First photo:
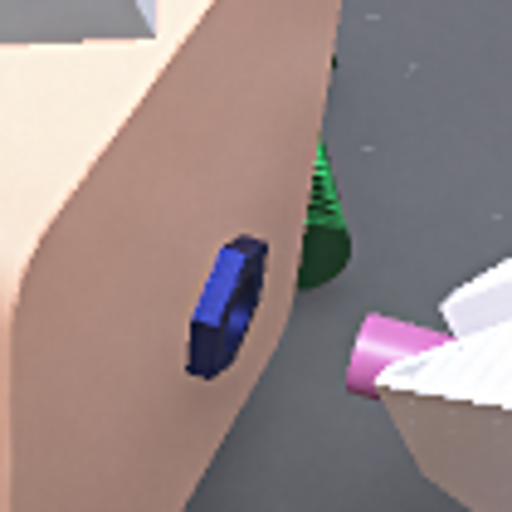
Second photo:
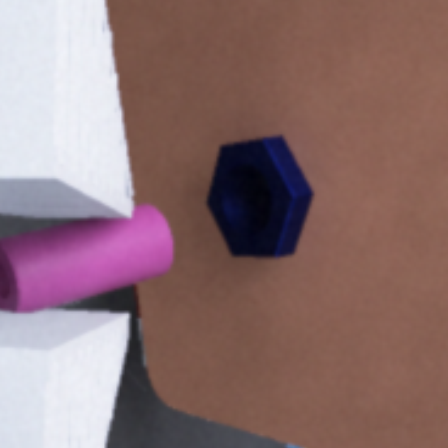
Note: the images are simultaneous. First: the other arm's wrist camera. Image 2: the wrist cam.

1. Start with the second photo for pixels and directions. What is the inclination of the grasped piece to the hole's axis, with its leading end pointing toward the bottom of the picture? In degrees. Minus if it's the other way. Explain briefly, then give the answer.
Leading end at [150, 240]
20 mm back along its center line: [40, 269]
If it were straight, that would be at [38, 261]
The difference has a component of 8.8 px toward the bottom of the picture
At about 6.83 px/mm, that's 8.8 / 6.83 = 1.3 mm
Its tail end leans asin(1.3 / 20) = 4° that way, so its leading end points toward the top of the picture
So: -4
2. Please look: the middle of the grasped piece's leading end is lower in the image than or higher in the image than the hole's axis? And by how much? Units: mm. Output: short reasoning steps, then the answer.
Leading end at [150, 240], hole at [246, 200]
Gap along the axis ≈ 16.7 mm
Pushed straight in, it lands at [232, 225]
Its miss has a component of 22.4 px toward the bottom of the picture
Scale that way ≈ 6.1 px/mm
Offset = 22.4 / 6.1 = 3.7 mm
So: Lower, 3.7 mm
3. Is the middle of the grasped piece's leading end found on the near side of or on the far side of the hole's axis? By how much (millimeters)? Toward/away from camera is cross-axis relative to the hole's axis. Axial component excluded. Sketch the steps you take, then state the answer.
The second photo: leading end at [150, 240], hole at [246, 200]
The first photo: leading end at [358, 352], hole at [240, 312]
Let g be the gap along the axis, d the offset away from the second photo's camera, and s the offset downward in the second photo
s ≈ 3.7 mm
In the second photo it looks 15.5 mm out along the axis: 0.76 g + 0.65 d - 0.01 s = 15.5
In the first photo it looks 17.5 mm out along the axis: 0.98 g + 0.16 d + 0.13 s = 17.5
Solving: g = 16.6 mm, d = 4.4 mm
So: Far side, 4.4 mm
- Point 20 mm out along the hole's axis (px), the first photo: [375, 358]
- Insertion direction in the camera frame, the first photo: [-0.89, -0.34, 0.31]
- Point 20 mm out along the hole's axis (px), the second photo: [144, 217]
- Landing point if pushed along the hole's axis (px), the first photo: [248, 314]
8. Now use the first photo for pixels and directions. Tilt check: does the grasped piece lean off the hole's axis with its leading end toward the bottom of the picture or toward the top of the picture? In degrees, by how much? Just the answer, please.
Down, 3 degrees
